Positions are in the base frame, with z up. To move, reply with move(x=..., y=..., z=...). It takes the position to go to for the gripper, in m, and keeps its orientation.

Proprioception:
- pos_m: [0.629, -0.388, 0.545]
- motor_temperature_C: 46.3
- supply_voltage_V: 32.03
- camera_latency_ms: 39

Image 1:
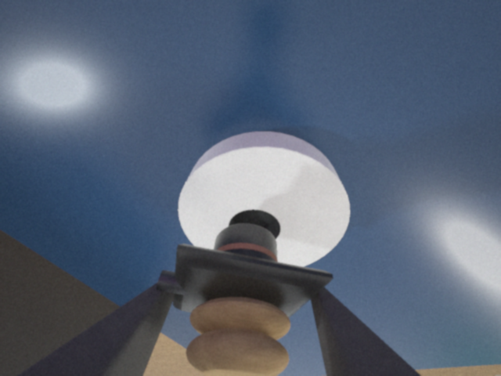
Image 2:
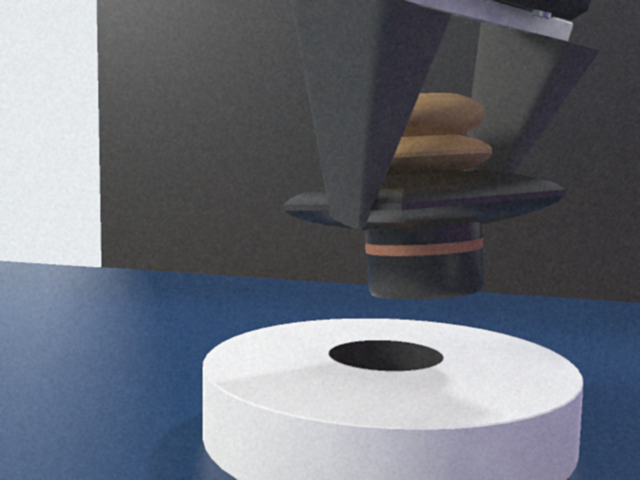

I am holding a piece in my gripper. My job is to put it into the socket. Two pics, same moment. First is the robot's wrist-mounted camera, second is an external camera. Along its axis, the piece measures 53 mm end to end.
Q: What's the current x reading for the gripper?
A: 0.629 m
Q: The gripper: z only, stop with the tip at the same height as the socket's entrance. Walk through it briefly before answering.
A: Now at [0.629, -0.388, 0.545]
Move by [0.000, 0.000, -0.019]
x: 0.629 + 0.000 = 0.629
y: -0.388 + 0.000 = -0.388
z: 0.545 - 0.019 = 0.526
=> move(x=0.629, y=-0.388, z=0.526)
